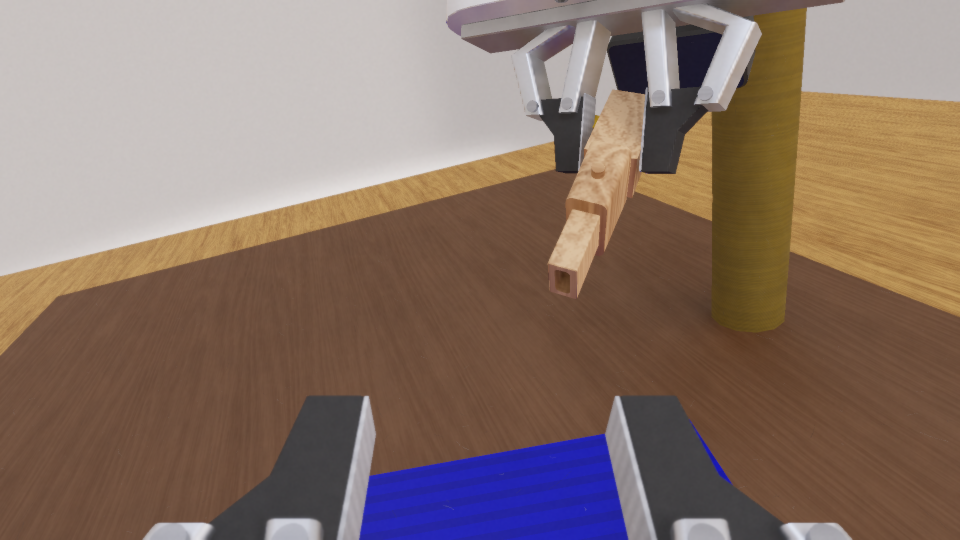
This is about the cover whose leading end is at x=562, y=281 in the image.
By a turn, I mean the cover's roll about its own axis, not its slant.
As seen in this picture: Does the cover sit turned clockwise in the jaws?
yes
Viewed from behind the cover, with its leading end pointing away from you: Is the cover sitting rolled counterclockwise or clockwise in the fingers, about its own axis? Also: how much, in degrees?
counterclockwise, 16 degrees
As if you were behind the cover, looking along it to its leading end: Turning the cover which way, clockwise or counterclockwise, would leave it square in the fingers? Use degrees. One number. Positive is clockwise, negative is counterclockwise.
16
